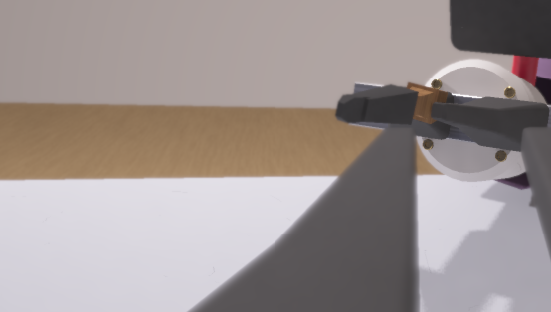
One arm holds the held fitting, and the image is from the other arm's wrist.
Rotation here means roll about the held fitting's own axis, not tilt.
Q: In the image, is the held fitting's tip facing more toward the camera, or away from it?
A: Toward
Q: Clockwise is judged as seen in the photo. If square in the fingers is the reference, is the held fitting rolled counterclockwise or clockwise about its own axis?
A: Clockwise
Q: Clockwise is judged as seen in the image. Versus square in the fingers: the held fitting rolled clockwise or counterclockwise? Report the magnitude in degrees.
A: 8 deg clockwise
